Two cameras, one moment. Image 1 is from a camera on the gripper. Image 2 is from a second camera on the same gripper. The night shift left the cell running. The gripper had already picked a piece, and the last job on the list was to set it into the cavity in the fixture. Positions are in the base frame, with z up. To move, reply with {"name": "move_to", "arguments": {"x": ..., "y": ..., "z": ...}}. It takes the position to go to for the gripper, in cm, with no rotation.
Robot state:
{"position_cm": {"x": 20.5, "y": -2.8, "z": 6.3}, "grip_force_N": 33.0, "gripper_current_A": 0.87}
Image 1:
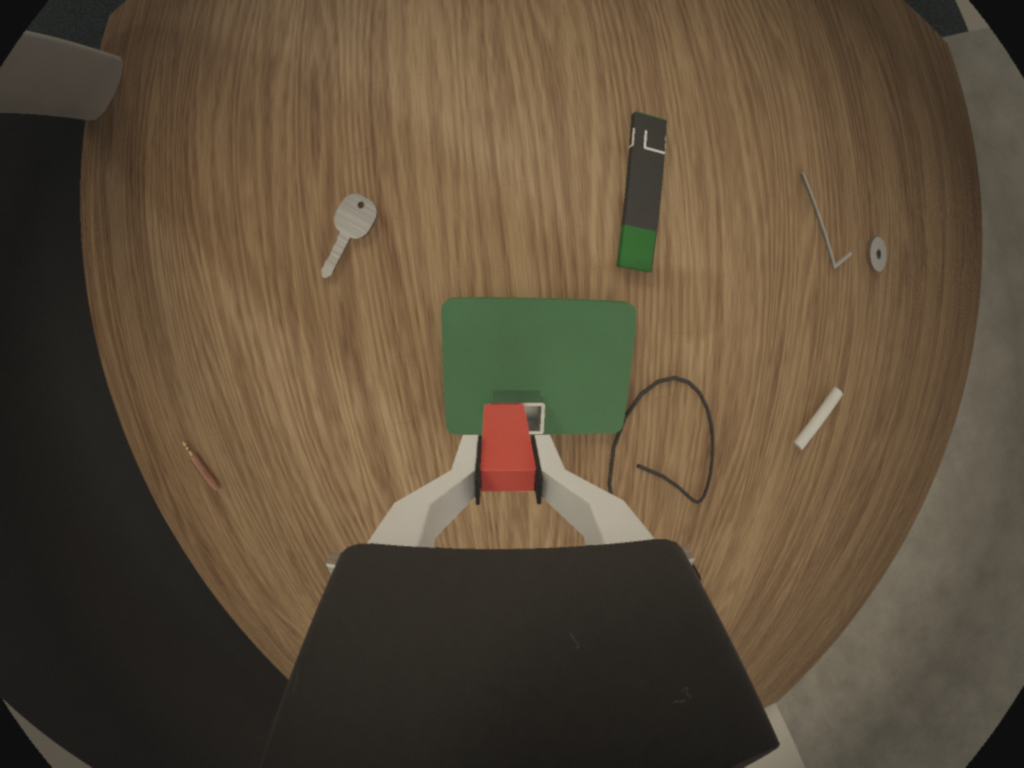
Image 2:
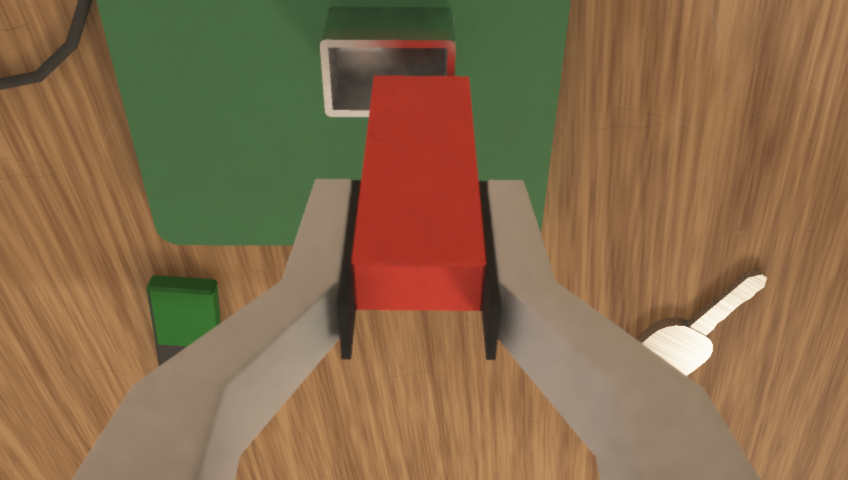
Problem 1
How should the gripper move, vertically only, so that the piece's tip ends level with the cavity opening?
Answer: {"name": "move_to", "arguments": {"x": 20.5, "y": -2.8, "z": 6.3}}
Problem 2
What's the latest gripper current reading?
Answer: 0.87 A
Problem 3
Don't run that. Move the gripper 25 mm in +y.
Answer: {"name": "move_to", "arguments": {"x": 20.5, "y": -0.3, "z": 6.3}}
